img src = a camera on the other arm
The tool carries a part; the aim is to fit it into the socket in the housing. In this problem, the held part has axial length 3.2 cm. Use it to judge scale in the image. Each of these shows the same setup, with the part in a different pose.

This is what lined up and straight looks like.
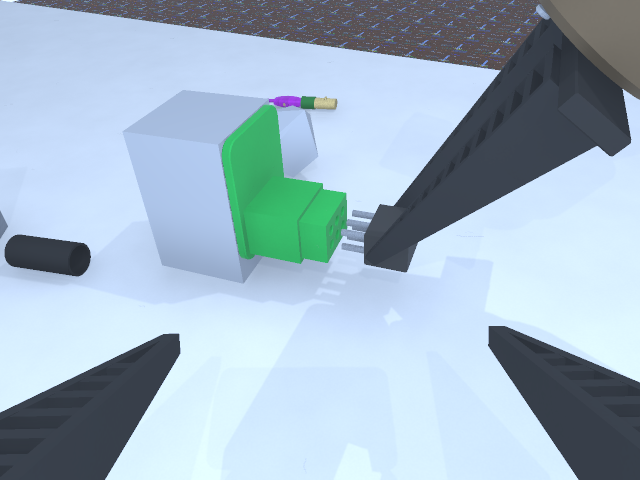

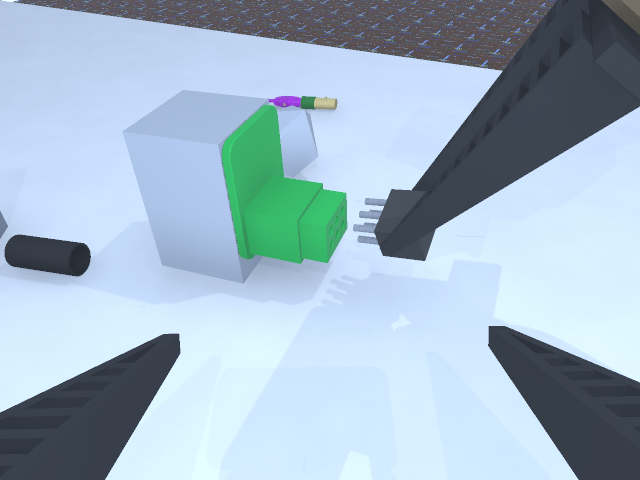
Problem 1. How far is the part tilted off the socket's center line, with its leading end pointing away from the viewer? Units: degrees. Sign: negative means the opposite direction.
10

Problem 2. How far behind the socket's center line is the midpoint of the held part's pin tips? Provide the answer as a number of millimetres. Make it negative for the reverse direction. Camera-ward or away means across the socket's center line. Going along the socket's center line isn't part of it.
-3.6

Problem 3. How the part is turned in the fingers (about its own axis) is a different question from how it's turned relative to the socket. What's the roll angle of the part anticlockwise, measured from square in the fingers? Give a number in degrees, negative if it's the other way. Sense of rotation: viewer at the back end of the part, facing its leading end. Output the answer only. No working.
17

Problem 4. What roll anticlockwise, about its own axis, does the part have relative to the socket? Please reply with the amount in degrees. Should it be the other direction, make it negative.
16
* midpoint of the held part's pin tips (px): (362, 220)

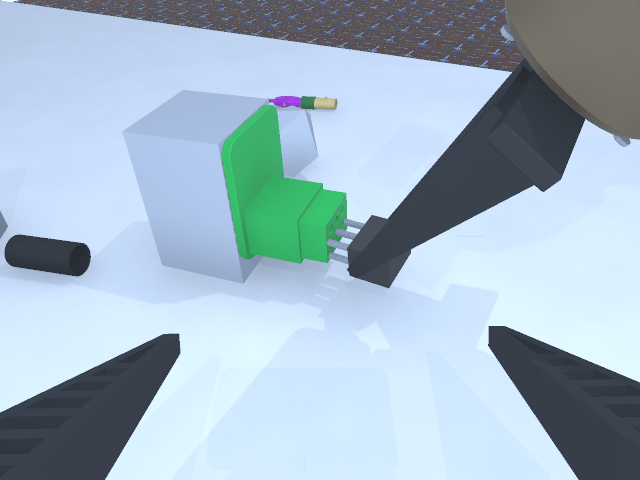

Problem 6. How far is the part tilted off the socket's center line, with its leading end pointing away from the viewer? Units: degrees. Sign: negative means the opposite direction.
7

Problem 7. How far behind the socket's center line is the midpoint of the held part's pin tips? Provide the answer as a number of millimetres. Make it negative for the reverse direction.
-2.0

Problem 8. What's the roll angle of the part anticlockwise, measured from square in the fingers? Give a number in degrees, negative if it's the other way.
4

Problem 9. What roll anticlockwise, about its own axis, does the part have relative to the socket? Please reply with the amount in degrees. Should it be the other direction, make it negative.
4
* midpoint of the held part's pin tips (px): (337, 238)

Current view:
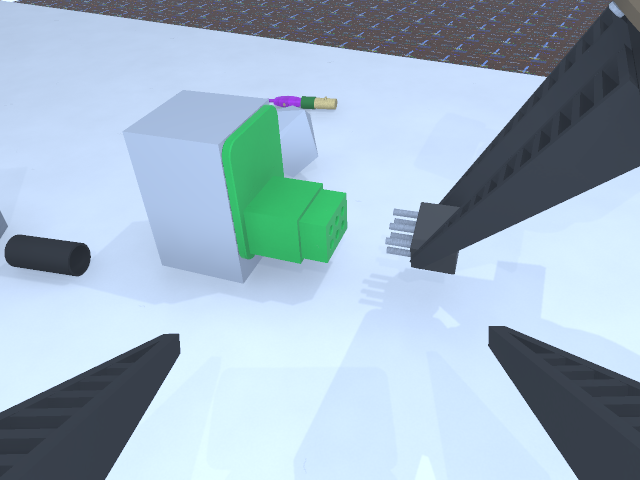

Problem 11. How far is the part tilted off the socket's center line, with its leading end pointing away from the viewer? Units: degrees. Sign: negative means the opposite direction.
-2

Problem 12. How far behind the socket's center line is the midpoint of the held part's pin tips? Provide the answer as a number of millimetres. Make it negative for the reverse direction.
2.7

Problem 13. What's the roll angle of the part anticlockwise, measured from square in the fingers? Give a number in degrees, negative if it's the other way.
22

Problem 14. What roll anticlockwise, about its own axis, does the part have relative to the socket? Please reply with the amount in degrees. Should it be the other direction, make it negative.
22
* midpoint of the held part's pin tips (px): (390, 230)

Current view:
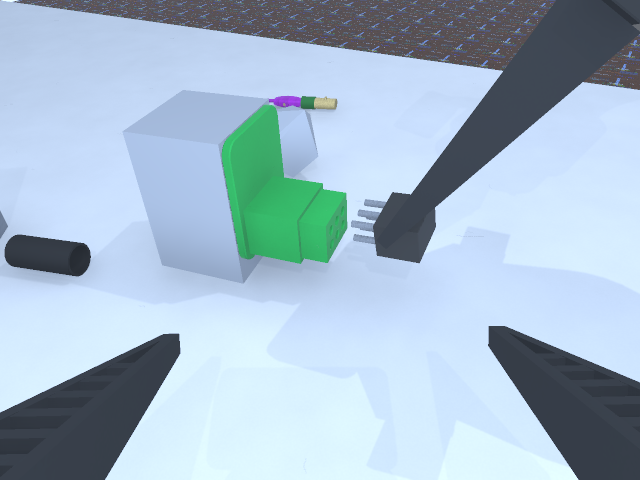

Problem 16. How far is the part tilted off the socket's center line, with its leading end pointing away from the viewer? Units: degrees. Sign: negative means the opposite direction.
7

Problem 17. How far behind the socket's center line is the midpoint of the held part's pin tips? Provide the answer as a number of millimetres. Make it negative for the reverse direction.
-4.1

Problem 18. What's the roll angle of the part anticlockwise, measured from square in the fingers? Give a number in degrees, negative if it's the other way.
21

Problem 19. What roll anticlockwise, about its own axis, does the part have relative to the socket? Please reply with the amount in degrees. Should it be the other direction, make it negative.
5
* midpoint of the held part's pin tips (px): (360, 219)

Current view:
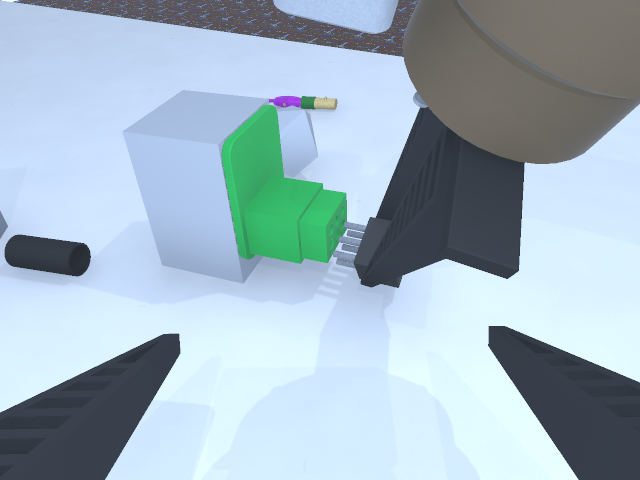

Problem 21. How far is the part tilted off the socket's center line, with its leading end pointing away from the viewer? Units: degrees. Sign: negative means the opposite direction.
2

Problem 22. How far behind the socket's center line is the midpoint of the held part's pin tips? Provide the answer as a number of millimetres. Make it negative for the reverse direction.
6.2

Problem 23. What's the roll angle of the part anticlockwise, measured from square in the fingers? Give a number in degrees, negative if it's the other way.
4

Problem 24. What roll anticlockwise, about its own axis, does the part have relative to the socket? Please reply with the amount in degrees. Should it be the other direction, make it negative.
25
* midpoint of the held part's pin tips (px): (341, 242)

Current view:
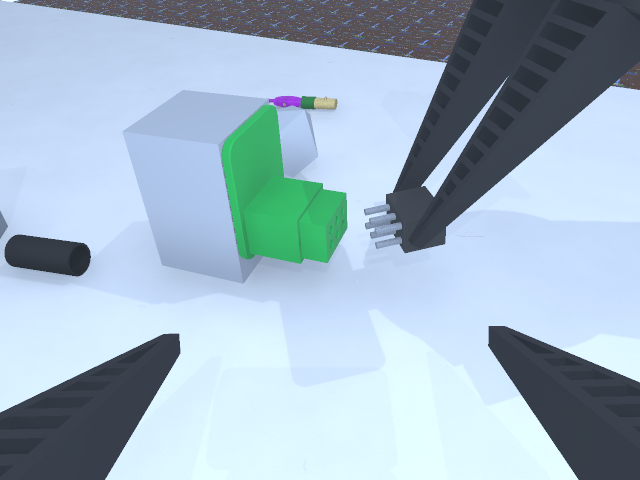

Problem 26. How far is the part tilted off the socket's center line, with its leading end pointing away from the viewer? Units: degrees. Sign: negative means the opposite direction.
-26

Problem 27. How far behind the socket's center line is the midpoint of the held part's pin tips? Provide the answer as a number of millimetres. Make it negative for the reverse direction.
-1.8

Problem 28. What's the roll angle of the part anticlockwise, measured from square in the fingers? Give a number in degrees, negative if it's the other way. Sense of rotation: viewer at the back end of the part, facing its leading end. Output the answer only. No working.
1

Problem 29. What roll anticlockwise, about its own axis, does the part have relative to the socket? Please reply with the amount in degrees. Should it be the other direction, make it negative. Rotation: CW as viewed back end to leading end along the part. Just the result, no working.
0
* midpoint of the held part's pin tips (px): (370, 228)

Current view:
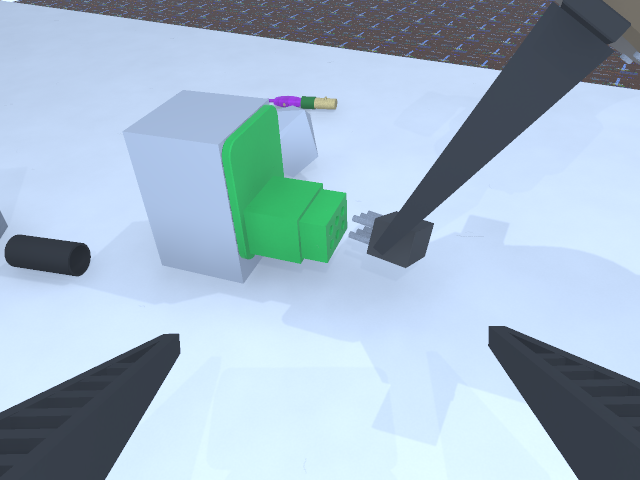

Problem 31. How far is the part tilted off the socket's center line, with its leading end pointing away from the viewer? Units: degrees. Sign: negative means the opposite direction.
8

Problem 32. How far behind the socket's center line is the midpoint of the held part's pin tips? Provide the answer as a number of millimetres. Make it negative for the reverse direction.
5.3

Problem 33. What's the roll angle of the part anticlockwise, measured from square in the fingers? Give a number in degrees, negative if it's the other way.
-4

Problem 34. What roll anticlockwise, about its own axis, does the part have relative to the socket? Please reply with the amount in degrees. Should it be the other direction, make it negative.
-23
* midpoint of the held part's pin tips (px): (359, 223)
